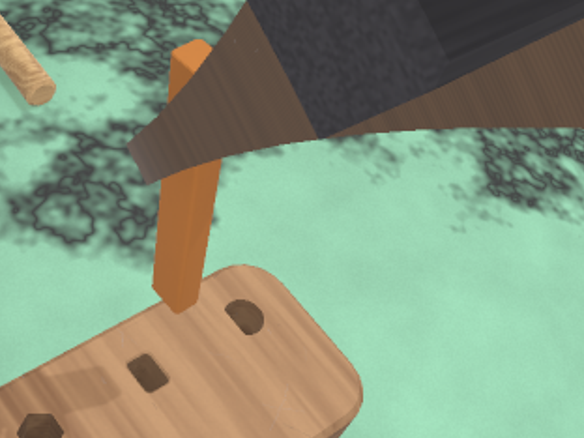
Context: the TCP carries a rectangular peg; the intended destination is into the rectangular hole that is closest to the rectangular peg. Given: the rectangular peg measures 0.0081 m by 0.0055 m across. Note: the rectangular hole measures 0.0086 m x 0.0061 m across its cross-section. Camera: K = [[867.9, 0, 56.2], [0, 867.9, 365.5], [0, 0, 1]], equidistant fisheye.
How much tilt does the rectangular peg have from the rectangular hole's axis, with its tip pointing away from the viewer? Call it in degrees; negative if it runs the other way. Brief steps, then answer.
Tip at (174, 293)
50 mm back along its center line: (199, 100)
If it were straight, that would be at (231, 95)
The difference has a component of 11.9 px toward the viewer
At about 4.63 px/mm, that's 11.9 / 4.63 = 2.6 mm
Its tail end leans asin(2.6 / 50) = 3° that way, so its tip points away from the viewer
Final answer: 3
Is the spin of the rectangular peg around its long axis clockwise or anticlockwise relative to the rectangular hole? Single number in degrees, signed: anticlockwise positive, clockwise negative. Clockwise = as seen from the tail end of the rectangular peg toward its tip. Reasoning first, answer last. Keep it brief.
Across its tip, its midline runs from (162, 301) to (186, 286)
Matched to the rectangular hole, that would run from (162, 300) to (186, 287)
So it's rolled about 1° anticlockwise
Final answer: 1
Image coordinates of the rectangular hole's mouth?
(147, 372)
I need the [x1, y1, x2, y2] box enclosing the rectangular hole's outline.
[125, 350, 170, 393]
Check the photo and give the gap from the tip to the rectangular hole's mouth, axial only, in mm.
30.8
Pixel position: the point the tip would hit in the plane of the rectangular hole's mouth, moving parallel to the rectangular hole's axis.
(150, 374)
